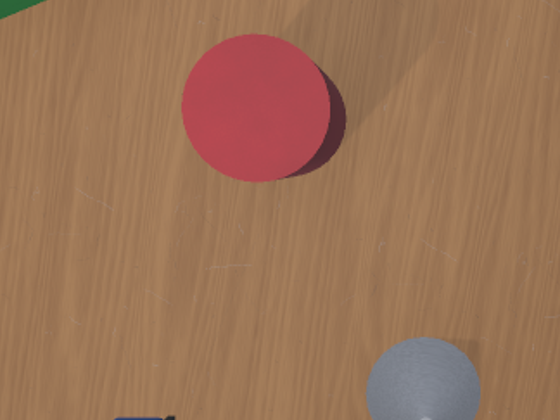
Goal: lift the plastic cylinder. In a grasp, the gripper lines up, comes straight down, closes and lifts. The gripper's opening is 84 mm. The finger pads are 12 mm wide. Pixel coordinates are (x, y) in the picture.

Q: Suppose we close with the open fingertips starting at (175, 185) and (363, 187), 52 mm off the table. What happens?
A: It slips out as the fingers close.
